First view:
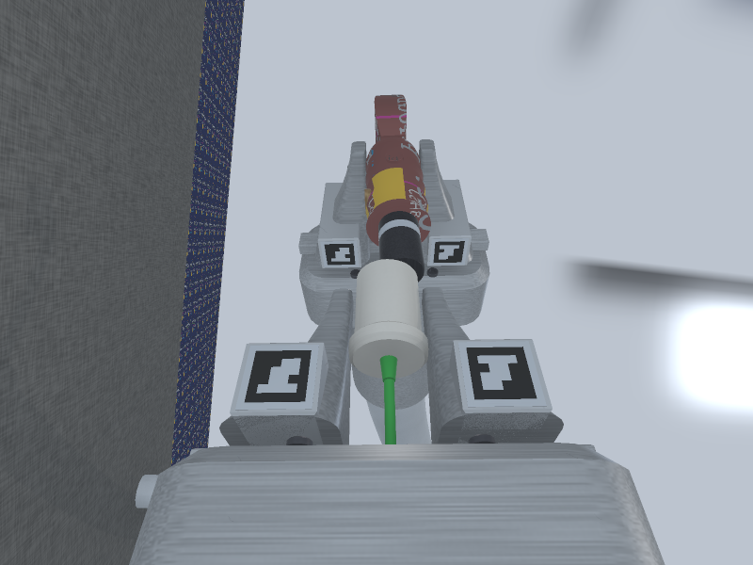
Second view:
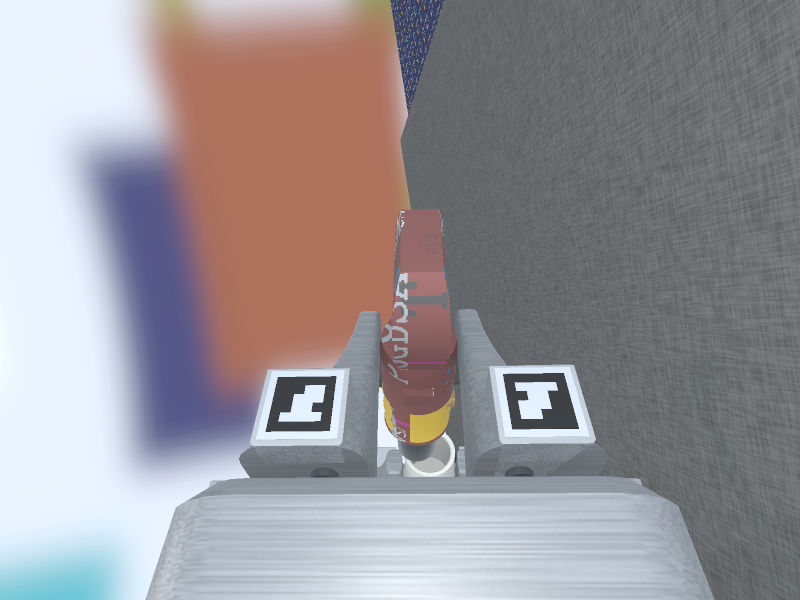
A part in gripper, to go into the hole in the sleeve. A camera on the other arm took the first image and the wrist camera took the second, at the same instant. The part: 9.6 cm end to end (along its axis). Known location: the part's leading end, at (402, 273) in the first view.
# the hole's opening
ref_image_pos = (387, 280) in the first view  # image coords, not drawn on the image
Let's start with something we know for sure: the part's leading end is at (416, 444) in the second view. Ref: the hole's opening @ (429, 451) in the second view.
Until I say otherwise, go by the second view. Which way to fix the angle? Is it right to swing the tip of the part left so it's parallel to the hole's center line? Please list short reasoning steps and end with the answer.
Tip at (416, 444)
50 mm back along its center line: (418, 364)
If it were straight, that would be at (413, 364)
The difference has a component of 4.6 px right
At about 3.48 px/mm, that's 4.6 / 3.48 = 1.3 mm
Its rear end leans asin(1.3 / 50) = 1° that way, so its tip points left
Answer: No
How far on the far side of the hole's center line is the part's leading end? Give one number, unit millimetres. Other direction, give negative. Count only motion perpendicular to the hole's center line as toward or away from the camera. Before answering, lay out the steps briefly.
The second view: tip at (416, 444), hole at (429, 451)
The first view: tip at (402, 273), hole at (387, 280)
Let g be the gap along the axis, d the offset away from the second view's camera, and s the offset to the right in the second view
s ≈ -4.8 mm
In the second view it looks 2.2 mm out along the axis: 0.43 g + 0.9 d + 0.03 s = 2.2
In the first view it looks 2.2 mm out along the axis: 0.73 g + 0.68 d - 0.01 s = 2.2
Solving: g = 0.9 mm, d = 2.2 mm
Answer: 2.2
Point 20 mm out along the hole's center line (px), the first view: (386, 237)
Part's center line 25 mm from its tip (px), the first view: (397, 220)
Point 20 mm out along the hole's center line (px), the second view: (429, 424)
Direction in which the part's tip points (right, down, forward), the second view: [0.01, 0.69, 0.73]
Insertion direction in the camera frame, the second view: [0.04, 0.68, 0.73]
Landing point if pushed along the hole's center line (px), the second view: (416, 445)
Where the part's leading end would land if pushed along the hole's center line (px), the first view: (402, 275)
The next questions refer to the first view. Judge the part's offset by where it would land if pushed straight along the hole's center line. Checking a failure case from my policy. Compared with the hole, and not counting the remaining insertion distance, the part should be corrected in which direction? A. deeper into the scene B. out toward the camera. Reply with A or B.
A
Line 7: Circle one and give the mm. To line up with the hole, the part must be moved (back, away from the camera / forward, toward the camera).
Back, away from the camera, 2.1 mm
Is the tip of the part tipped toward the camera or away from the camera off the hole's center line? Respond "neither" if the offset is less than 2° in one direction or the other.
neither
